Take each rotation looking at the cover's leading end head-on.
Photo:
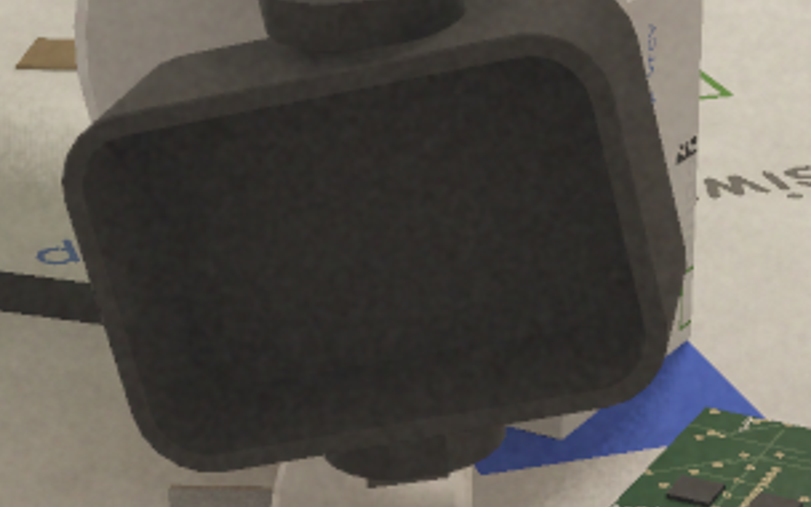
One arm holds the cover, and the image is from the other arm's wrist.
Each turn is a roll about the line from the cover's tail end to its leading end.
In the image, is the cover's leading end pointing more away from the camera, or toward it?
Toward
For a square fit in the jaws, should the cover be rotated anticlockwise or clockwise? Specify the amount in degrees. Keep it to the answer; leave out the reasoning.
Clockwise, 9°
